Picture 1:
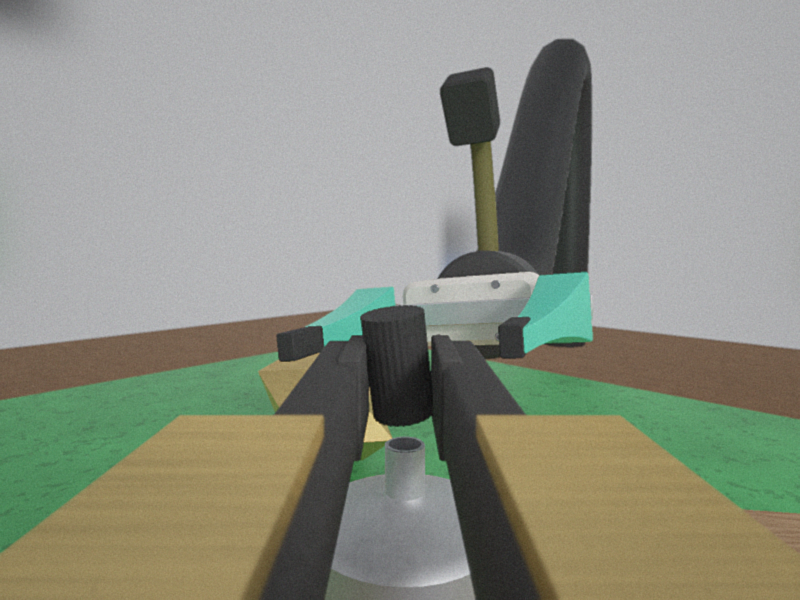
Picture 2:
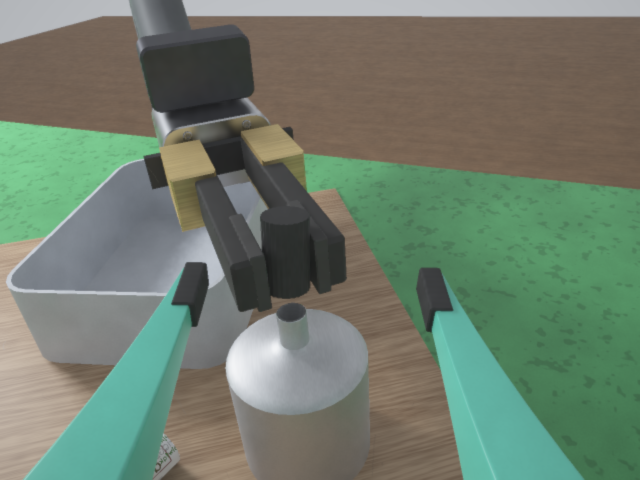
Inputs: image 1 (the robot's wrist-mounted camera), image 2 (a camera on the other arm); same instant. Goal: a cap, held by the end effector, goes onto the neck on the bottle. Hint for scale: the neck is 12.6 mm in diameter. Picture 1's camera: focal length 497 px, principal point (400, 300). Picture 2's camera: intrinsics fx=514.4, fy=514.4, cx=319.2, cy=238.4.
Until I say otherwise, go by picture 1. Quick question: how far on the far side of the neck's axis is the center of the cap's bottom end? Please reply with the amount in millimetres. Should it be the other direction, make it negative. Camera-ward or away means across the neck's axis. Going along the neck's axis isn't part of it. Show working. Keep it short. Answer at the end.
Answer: Picture 1: leading end at (403, 412), neck at (404, 443)
Picture 2: leading end at (287, 286), neck at (291, 312)
Let g be the gap along the axis, d the offset away from picture 1's camera, and s the offset to the right in picture 1
s ≈ -0.3 mm
In picture 1 it looks 9.1 mm out along the axis: 0.92 g + 0.38 d = 9.1
In picture 2 it looks 10.2 mm out along the axis: 0.76 g - 0.63 d - 0.15 s = 10.2
Solving: g = 11.0 mm, d = -2.8 mm
Answer: -2.8
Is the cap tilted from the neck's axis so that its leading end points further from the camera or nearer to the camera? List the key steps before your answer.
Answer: If it were straight, the cap would be seen about 71° from end-on
It's seen about 65° from end-on
Its back end leans 71 - 65 = 6° nearer to the camera, so its leading end points further from the camera
Answer: Further
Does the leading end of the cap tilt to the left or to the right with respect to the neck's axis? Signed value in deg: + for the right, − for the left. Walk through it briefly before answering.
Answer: Leading end at (403, 412)
30 mm back along its center line: (392, 317)
If it were straight, that would be at (404, 314)
The difference has a component of 11.3 px to the left
At about 3.41 px/mm, that's 11.3 / 3.41 = 3.3 mm
Its back end leans asin(3.3 / 30) = 6° that way, so its leading end points to the right
Answer: 6
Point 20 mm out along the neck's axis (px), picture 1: (404, 381)
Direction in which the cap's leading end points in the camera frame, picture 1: [0.11, 0.97, 0.21]
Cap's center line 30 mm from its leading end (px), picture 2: (285, 218)
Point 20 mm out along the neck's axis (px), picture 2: (286, 272)
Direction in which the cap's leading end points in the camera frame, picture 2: [0.00, 0.91, 0.42]
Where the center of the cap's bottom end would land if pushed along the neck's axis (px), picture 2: (289, 307)
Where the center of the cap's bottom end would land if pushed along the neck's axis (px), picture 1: (403, 447)
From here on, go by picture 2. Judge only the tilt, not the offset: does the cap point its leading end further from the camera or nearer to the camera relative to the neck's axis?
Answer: Nearer
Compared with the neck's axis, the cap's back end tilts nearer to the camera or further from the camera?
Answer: Further
